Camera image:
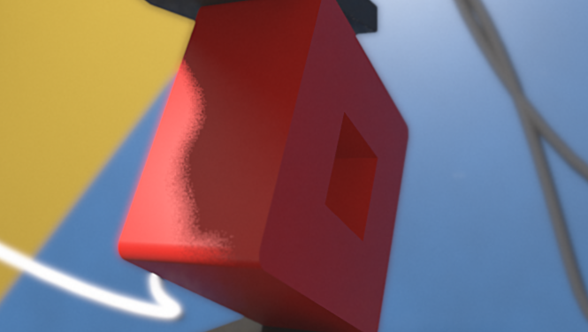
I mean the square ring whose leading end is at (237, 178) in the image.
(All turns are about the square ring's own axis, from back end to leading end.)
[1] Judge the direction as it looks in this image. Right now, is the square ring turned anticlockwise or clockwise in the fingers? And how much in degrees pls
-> Clockwise, 25 degrees
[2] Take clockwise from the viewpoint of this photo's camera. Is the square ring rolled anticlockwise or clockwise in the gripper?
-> Clockwise
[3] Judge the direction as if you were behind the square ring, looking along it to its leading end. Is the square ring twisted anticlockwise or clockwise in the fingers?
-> Clockwise
